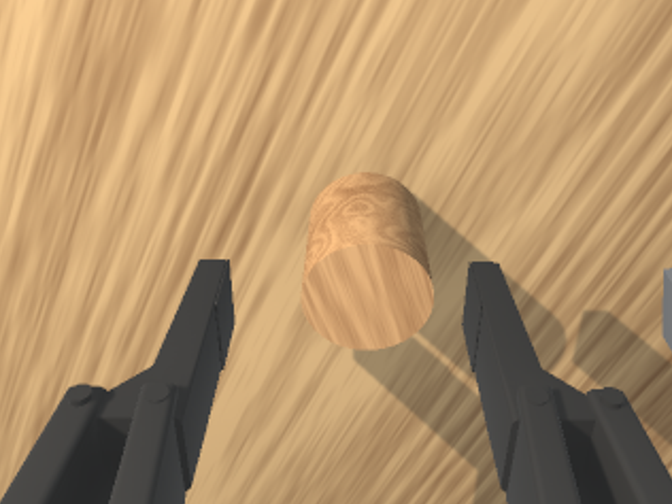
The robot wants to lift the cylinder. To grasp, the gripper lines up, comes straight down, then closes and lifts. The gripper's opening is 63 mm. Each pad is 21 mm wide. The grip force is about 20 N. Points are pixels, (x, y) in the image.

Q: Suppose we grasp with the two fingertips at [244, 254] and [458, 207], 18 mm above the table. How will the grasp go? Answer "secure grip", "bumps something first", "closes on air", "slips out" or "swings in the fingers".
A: secure grip
